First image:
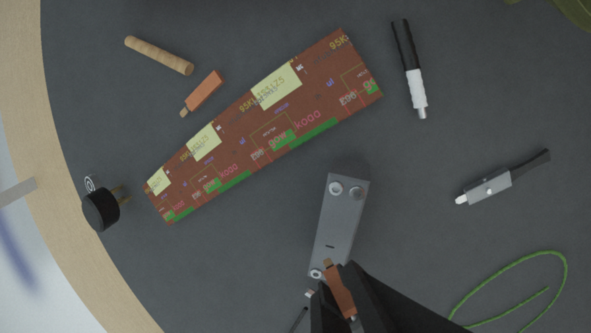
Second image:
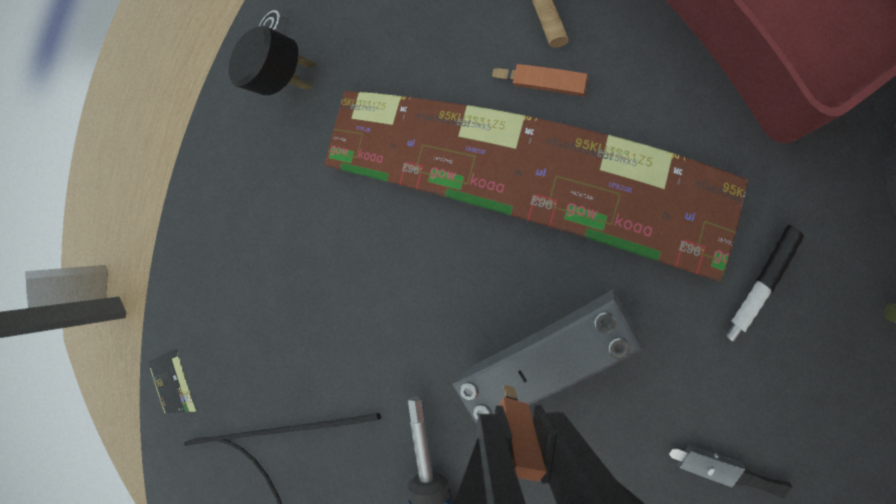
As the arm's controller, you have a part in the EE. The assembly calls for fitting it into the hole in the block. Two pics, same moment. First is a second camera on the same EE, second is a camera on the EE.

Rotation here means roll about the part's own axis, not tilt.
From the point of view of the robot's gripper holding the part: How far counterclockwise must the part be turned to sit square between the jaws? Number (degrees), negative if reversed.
20
